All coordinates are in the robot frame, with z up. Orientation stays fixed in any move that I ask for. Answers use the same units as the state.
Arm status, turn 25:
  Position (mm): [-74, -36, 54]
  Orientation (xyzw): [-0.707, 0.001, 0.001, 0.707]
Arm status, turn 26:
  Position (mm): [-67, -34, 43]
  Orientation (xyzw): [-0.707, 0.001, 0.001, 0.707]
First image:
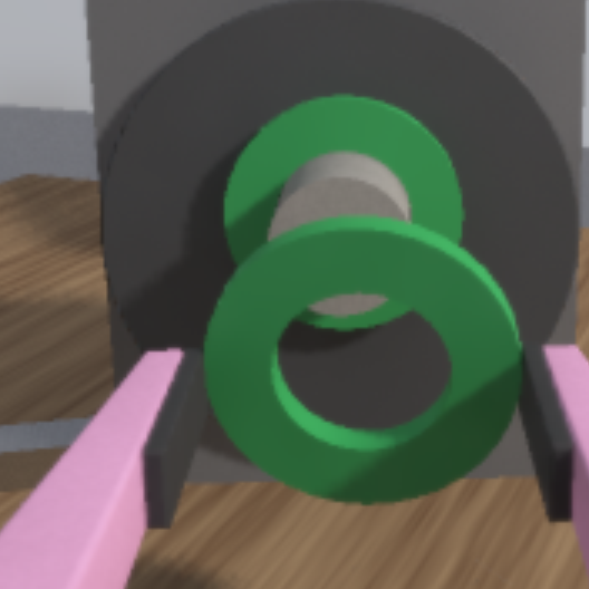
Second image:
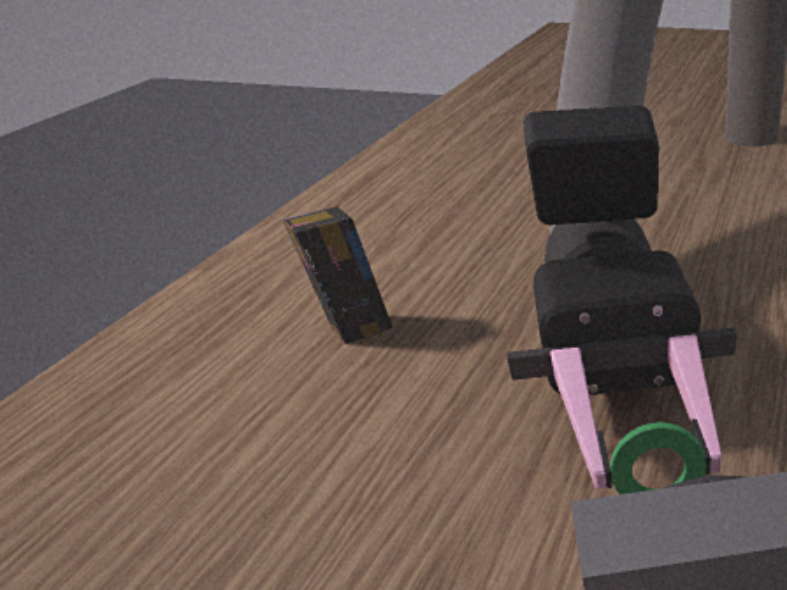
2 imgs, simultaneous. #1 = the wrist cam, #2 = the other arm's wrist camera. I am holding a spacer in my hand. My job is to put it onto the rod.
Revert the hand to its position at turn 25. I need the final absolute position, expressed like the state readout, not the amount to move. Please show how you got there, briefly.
Now at [-67, -34, 43]
Move by [-7, -2, 11]
x: -67 - 7 = -74
y: -34 - 2 = -36
z: 43 + 11 = 54
=> [-74, -36, 54]
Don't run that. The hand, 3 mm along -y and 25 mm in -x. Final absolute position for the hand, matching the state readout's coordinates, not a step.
[-92, -37, 43]
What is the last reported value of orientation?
[-0.707, 0.001, 0.001, 0.707]
